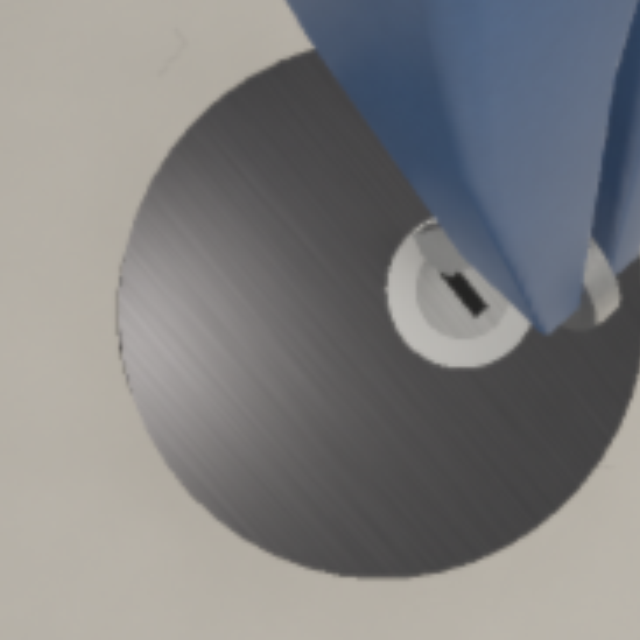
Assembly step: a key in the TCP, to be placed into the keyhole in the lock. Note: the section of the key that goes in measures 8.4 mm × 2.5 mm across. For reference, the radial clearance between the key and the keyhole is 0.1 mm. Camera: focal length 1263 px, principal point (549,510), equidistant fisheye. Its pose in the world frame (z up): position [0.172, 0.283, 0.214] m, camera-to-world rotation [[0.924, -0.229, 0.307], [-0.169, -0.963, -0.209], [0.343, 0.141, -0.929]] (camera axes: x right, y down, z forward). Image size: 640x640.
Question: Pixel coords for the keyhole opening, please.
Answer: (463,290)

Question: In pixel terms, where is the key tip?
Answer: (432,254)

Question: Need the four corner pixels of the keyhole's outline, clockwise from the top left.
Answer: (437,273), (452,260), (489,306), (475,319)

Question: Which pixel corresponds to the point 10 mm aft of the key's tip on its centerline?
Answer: (451,250)

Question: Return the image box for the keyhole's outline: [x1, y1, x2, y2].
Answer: [437, 260, 489, 319]

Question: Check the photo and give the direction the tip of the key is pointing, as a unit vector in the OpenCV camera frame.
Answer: [-0.34, -0.14, 0.93]

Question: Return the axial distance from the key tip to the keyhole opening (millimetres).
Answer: 2.2

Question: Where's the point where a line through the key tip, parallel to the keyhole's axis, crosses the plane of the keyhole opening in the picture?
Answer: (428,254)

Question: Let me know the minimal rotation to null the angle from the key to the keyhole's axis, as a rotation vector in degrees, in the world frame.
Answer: [0, 0, 0]

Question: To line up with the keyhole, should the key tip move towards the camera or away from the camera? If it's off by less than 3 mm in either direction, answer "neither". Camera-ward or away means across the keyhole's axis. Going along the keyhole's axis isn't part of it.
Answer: Away

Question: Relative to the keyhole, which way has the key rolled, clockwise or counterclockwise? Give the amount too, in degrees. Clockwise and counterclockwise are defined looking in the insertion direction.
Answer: 0°

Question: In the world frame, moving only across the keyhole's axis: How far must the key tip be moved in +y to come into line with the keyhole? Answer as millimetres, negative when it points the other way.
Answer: -5.9

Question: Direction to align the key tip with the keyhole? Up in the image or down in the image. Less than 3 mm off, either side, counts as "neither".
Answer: Down

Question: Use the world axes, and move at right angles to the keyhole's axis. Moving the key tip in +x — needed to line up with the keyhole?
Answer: Yes
